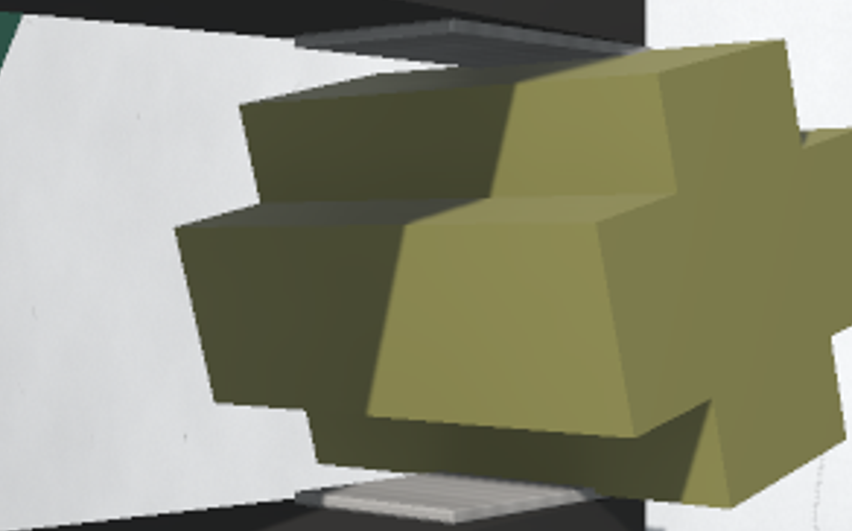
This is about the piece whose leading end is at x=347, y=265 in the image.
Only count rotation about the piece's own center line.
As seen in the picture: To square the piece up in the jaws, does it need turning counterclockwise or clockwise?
Clockwise
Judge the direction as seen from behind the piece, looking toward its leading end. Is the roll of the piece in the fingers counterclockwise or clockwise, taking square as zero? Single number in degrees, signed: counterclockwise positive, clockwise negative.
+14.6
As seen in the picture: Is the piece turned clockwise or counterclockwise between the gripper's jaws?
Counterclockwise
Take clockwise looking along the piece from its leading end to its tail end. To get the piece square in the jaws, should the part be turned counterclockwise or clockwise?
Counterclockwise
